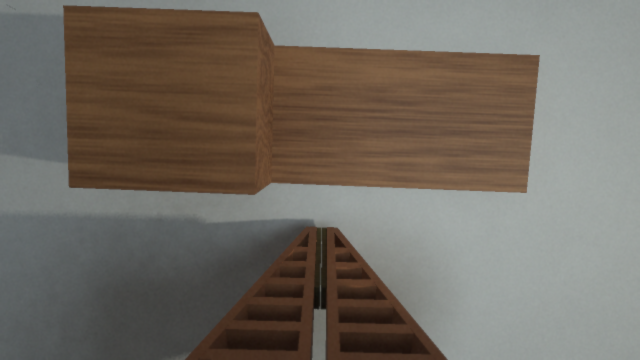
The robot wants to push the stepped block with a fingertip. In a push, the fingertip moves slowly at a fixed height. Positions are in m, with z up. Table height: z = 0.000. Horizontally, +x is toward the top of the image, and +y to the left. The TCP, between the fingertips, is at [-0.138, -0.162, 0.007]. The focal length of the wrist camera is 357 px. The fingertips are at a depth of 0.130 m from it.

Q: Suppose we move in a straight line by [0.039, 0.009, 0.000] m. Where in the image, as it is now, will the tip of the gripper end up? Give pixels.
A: [297, 129]

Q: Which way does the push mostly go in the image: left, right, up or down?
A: up

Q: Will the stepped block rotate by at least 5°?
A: Yes

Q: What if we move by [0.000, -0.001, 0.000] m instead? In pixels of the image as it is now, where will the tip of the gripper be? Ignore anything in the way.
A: [325, 237]

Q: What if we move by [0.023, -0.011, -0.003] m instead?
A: [351, 173]

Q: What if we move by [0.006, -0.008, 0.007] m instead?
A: [344, 226]

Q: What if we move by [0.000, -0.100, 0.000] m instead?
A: [599, 238]

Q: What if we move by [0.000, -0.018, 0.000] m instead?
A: [372, 237]
